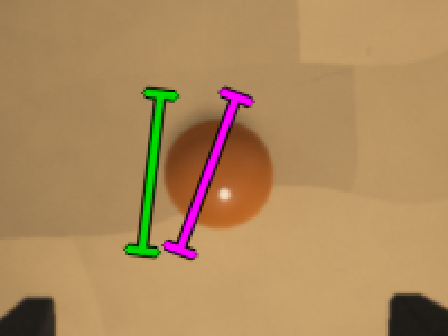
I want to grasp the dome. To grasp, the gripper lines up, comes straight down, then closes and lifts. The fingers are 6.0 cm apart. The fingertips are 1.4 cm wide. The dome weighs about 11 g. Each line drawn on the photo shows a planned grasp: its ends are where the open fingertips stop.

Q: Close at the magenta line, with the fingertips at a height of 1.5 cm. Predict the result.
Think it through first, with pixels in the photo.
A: Open fingertips: (179, 249) and (236, 97)
Way in: clear.
The fingers overlap it by 0.6 cm from their tips.
They meet a corner or a slope.
That's too steep for friction to hold.
Answer: It slips out of the fingers as they lift.
